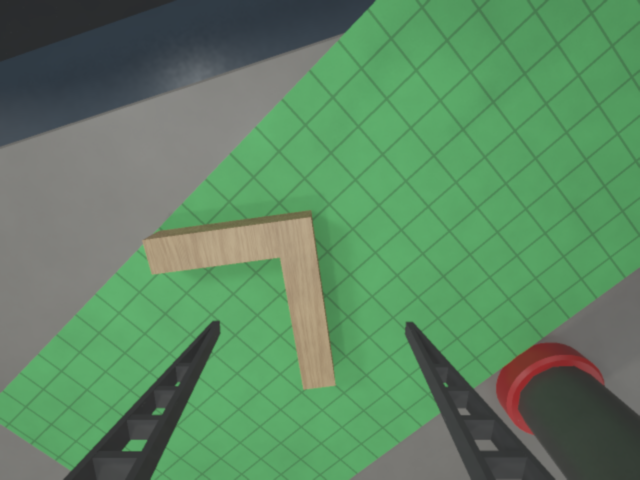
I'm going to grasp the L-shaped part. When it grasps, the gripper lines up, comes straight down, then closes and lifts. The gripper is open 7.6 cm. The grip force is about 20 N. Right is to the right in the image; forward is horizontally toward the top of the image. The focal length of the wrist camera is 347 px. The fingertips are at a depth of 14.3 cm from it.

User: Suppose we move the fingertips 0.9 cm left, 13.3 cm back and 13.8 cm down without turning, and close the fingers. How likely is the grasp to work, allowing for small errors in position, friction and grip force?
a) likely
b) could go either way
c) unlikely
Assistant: b

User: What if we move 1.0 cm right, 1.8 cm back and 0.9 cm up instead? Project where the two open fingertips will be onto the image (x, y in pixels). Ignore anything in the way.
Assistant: [242, 379] and [431, 379]

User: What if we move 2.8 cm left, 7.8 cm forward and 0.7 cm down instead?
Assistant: [131, 126] and [338, 129]

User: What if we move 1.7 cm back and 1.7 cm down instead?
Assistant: [232, 341] and [393, 341]

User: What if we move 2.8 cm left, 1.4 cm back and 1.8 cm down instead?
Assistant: [173, 333] and [334, 334]

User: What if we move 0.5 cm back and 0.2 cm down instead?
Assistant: [222, 334] and [403, 335]

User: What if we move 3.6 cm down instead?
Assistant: [239, 290] and [387, 291]
